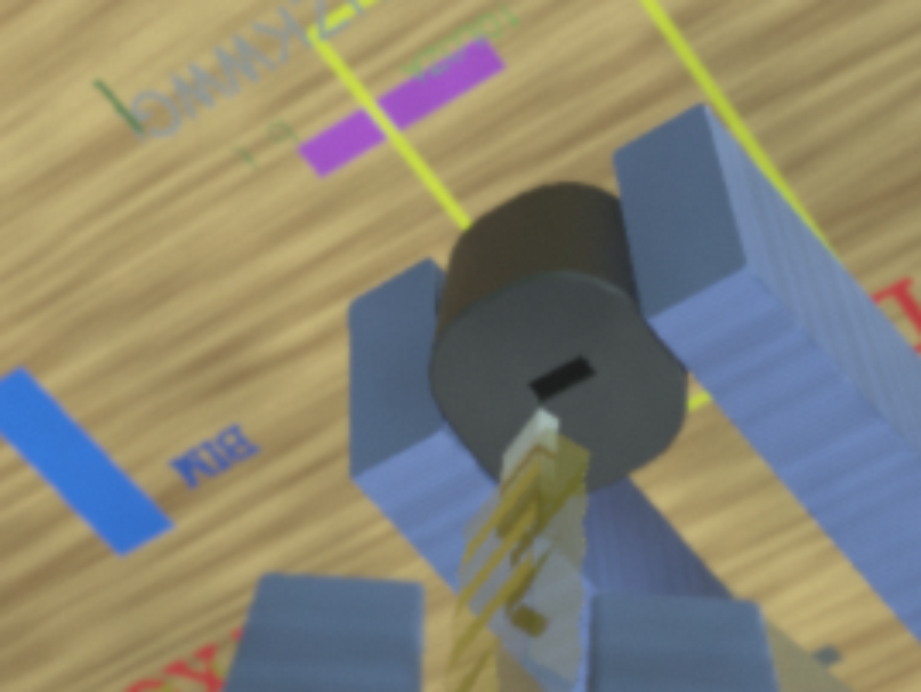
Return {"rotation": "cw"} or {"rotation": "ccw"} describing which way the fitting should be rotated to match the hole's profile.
{"rotation": "cw"}
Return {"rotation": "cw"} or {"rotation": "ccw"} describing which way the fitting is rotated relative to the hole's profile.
{"rotation": "ccw"}
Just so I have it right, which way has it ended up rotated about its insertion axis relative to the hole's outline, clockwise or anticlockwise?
Anticlockwise
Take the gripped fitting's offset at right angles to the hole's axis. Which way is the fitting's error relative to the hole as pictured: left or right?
Left
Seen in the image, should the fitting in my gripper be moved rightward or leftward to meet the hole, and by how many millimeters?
Rightward, 2 mm
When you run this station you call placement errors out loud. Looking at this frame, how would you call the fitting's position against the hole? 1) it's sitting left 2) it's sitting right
1
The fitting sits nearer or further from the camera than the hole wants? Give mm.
Nearer, 2 mm.
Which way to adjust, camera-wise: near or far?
Far.
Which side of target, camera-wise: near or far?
Near.
